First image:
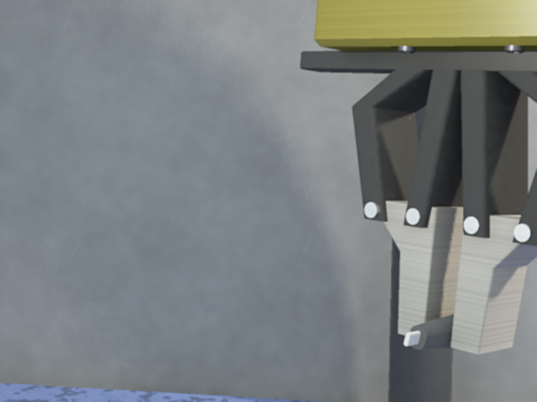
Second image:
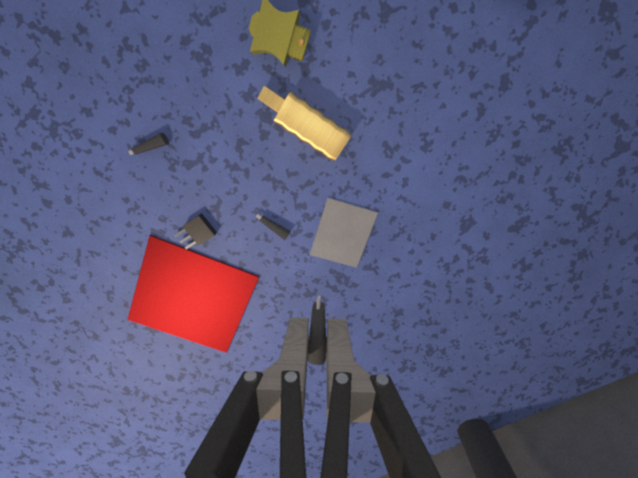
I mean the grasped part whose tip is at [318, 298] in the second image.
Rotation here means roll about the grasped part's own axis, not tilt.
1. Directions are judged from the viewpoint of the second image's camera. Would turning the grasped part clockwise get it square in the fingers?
no
